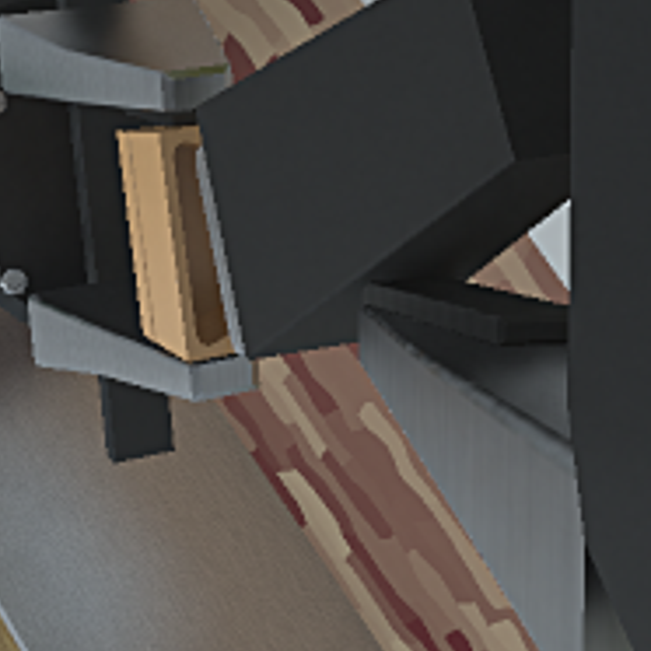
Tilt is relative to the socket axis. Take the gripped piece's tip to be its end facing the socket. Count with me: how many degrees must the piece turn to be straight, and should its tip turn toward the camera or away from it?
6 degrees, toward the camera.

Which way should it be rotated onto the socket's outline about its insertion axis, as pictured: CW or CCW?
CCW

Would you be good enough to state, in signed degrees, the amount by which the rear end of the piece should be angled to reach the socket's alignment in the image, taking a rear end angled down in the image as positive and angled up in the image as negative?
+17°

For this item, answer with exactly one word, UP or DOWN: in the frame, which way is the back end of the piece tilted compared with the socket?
UP

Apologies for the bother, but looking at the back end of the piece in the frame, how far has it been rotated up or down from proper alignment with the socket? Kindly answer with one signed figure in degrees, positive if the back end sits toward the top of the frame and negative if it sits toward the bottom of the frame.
+17°
